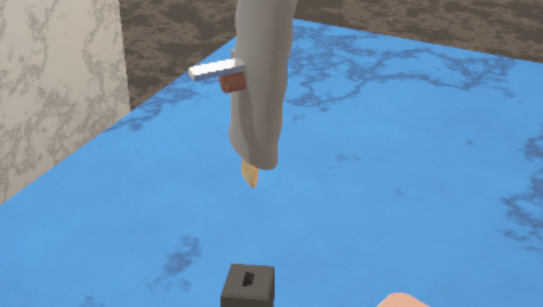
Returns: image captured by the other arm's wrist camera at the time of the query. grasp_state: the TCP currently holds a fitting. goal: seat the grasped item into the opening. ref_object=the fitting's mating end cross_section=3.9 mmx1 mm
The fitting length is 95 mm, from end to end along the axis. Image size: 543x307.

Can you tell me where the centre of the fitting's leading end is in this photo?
[249, 181]
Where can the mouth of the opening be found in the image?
[248, 279]
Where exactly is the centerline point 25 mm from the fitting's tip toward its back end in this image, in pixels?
[263, 27]
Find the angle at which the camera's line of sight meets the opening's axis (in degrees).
61°
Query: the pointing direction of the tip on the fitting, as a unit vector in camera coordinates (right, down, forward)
[-0.06, 0.79, 0.61]
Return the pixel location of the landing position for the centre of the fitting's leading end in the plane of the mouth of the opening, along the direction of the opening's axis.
[248, 279]
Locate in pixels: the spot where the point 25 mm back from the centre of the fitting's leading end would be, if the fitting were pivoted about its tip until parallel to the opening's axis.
[250, 5]
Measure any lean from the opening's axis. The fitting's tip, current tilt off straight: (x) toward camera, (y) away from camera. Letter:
y
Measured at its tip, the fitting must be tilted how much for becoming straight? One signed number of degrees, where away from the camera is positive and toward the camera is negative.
-21°
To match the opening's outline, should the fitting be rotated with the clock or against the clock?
with
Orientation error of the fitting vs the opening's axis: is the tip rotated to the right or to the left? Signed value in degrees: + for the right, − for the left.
-4
